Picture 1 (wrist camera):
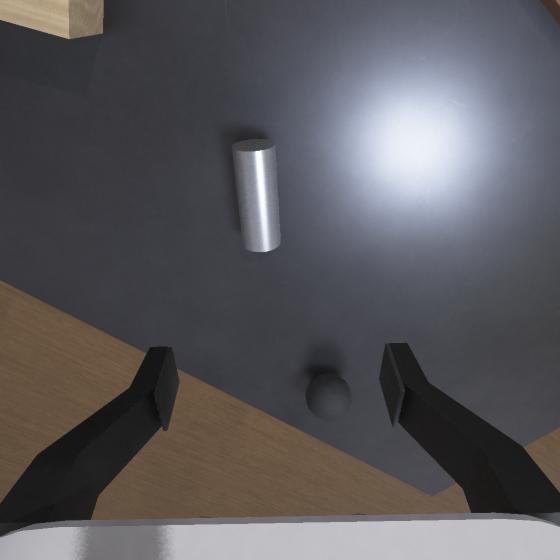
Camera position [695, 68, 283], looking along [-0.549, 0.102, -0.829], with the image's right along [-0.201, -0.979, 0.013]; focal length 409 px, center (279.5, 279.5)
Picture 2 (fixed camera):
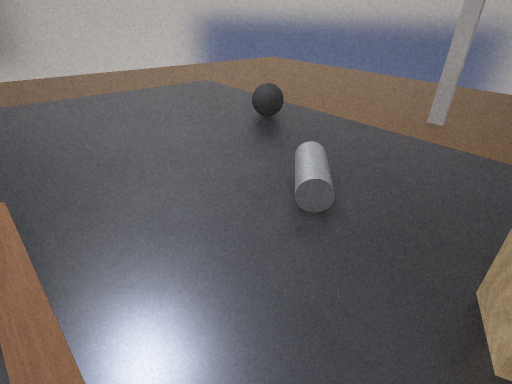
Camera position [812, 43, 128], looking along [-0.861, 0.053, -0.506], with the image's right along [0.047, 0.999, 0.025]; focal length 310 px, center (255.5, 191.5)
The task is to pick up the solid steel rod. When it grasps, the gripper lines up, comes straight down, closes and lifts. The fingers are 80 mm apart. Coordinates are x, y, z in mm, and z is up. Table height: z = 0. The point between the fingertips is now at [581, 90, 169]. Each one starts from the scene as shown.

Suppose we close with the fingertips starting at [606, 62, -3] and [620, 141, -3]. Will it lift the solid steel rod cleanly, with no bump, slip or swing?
No.

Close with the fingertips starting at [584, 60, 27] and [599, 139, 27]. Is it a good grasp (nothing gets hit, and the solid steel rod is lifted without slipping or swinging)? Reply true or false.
false

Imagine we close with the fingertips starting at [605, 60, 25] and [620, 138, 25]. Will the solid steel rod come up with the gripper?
No

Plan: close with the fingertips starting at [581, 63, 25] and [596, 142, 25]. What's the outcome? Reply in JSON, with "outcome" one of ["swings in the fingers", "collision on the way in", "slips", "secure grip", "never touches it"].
{"outcome": "slips"}

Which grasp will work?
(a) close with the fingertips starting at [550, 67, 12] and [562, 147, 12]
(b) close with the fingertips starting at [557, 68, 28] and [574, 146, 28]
(a)
